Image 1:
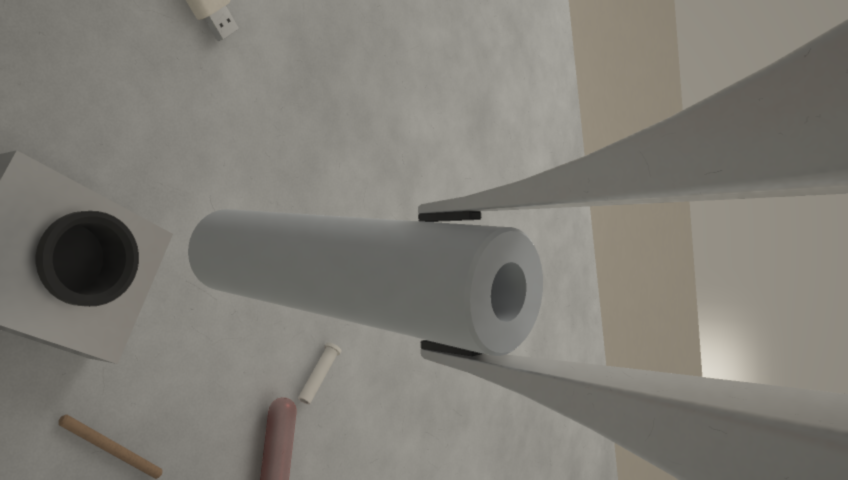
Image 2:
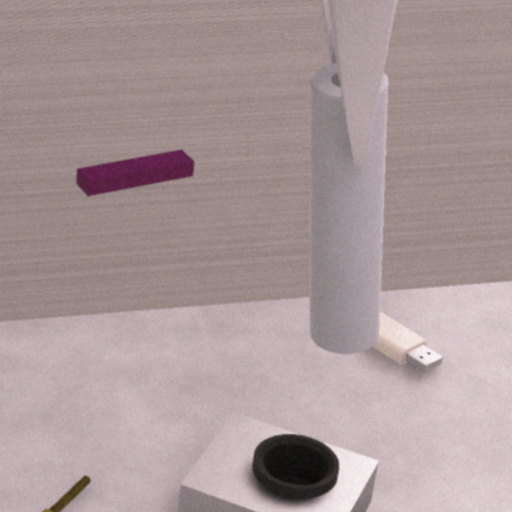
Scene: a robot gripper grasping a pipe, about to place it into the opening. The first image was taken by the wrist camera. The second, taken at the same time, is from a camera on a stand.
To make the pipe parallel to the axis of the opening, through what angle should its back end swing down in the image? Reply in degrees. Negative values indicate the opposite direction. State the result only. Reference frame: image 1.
-5
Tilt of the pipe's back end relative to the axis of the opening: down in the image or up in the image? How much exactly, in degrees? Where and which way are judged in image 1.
5° down
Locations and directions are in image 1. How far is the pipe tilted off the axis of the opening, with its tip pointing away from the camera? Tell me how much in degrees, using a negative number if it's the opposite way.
7
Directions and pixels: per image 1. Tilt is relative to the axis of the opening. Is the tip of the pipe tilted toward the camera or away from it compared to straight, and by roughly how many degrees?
Away from the camera, 7°
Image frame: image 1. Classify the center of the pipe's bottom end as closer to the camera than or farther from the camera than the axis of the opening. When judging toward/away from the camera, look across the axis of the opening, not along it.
Farther
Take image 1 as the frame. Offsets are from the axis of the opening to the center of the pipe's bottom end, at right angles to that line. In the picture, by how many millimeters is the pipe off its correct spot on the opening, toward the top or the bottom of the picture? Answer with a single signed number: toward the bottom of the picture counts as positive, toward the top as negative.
-2.9 mm
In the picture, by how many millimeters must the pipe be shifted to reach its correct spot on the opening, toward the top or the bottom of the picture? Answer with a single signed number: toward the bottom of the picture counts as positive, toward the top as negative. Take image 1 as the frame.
+2.9 mm
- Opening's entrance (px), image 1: (93, 258)
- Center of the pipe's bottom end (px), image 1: (227, 250)
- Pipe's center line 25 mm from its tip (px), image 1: (271, 256)
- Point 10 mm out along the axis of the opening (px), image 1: (108, 258)
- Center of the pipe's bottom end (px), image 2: (344, 332)
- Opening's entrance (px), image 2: (296, 460)
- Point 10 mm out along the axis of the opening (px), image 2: (299, 440)
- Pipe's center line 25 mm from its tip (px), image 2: (345, 279)
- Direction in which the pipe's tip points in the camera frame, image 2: [0.10, 0.80, 0.59]
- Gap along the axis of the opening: 61.0 mm
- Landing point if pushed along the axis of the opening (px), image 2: (323, 457)
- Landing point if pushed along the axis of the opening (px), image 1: (123, 250)
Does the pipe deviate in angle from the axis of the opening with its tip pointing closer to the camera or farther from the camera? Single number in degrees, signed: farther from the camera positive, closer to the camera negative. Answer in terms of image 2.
6
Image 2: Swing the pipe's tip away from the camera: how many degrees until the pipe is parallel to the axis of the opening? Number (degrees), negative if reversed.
-6
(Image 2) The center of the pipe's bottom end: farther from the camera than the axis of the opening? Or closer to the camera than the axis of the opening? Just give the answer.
Farther
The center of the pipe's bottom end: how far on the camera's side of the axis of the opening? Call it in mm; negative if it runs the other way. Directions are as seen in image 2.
-4.7
